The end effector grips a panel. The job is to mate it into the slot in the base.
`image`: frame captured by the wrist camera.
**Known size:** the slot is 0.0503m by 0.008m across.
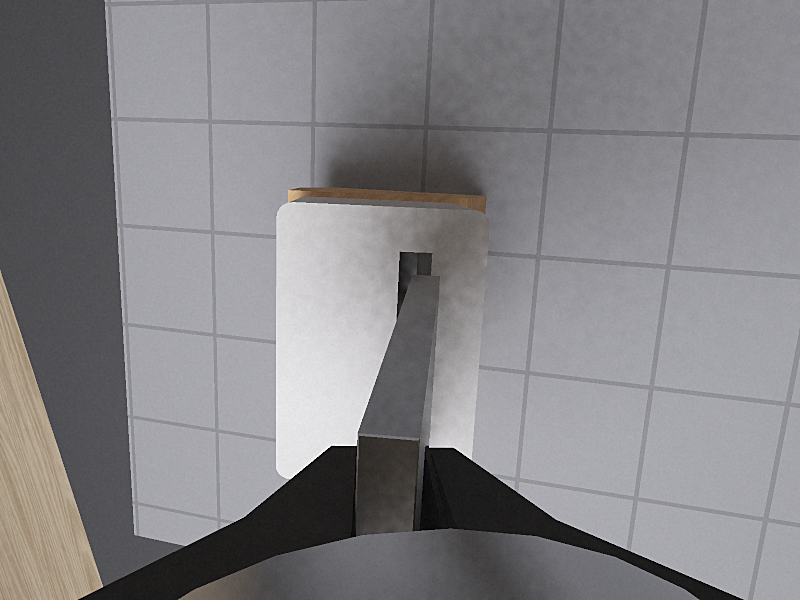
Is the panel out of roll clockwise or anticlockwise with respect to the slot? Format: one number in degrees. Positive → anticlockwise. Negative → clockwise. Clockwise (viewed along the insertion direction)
0
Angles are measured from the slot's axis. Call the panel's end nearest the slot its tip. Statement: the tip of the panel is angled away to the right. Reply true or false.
true
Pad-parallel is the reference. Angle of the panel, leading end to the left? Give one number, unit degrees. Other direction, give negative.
-8
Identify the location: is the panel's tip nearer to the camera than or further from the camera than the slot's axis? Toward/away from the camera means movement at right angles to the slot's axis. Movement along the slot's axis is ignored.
Further
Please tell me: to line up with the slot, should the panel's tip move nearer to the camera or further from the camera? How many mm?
4.7 mm nearer
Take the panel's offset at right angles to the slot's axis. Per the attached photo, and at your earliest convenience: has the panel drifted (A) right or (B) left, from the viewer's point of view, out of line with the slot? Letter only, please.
A
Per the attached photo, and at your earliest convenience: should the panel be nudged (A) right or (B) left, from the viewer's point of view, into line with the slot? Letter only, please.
B
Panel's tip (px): (420, 371)
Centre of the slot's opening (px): (410, 351)
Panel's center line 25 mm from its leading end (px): (413, 414)
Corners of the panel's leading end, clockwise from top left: (412, 274), (440, 276), (428, 460), (402, 457)
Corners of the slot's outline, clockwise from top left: (399, 251), (432, 252), (421, 443), (390, 443)
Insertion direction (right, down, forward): [-0.09, -0.21, 0.97]
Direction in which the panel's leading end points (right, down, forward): [0.08, -0.25, 0.96]
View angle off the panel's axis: 22°
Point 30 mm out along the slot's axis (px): (424, 394)
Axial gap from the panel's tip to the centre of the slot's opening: 3.2 mm
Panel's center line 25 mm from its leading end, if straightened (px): (433, 410)
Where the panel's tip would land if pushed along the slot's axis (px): (419, 366)
